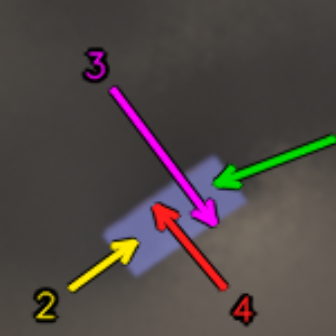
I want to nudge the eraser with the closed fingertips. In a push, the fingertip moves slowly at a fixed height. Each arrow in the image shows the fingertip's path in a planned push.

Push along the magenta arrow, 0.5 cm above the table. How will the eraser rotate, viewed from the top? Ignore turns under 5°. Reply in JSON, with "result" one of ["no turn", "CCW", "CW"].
{"result": "CW"}
